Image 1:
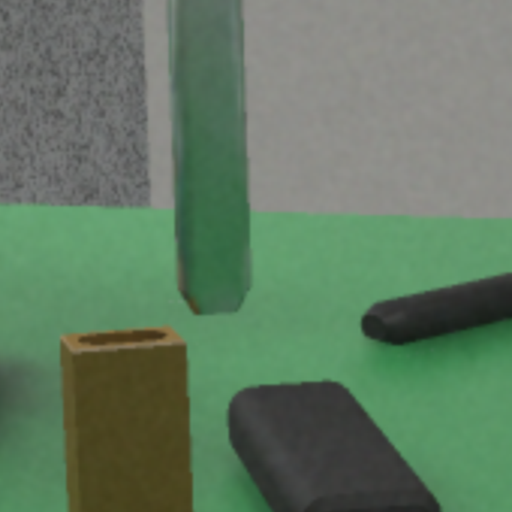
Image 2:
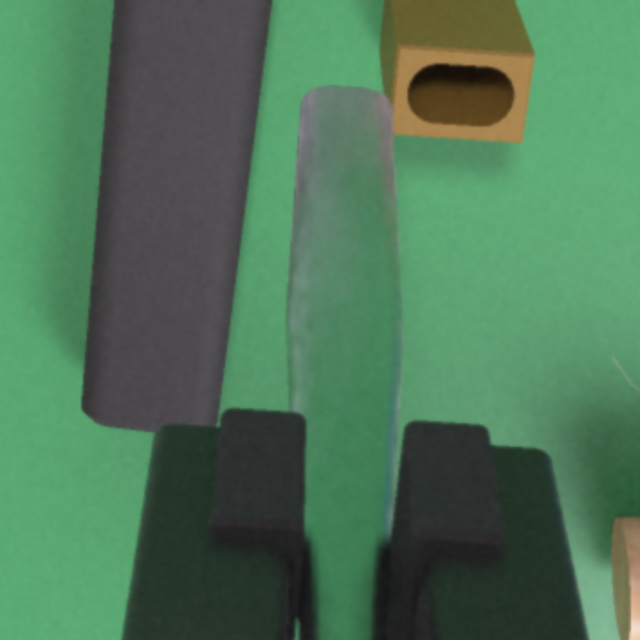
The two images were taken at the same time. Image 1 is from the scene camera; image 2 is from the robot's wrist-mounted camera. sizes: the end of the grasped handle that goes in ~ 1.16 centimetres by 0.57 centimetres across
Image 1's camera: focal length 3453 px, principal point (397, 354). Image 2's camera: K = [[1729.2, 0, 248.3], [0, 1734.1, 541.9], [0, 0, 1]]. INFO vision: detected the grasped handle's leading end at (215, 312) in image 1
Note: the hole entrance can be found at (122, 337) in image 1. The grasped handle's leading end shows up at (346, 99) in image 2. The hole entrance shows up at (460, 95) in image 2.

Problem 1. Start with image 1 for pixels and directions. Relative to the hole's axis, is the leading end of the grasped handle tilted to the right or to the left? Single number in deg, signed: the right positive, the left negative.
0

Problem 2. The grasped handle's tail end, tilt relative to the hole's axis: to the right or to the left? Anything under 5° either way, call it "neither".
neither

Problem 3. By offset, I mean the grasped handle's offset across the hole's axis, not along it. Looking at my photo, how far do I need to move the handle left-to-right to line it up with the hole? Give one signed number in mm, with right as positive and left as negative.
-14 mm

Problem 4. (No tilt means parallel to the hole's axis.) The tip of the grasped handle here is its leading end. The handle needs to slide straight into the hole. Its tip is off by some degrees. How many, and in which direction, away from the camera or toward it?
3 degrees, toward the camera.

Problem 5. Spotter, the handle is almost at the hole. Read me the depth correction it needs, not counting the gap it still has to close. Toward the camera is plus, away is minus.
+3 mm

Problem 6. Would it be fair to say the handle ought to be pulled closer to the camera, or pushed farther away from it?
pulled

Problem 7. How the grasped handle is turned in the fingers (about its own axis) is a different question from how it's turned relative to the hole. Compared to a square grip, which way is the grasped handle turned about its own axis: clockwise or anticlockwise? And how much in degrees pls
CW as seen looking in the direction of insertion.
0°

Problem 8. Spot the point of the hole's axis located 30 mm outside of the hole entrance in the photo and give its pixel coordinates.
(114, 141)

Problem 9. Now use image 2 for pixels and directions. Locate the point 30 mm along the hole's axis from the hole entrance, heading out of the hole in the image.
(479, 176)

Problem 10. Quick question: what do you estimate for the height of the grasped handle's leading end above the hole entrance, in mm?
3

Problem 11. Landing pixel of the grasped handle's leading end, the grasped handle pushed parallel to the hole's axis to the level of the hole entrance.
(345, 93)

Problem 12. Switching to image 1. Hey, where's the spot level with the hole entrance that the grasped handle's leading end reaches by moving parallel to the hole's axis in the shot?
(216, 328)
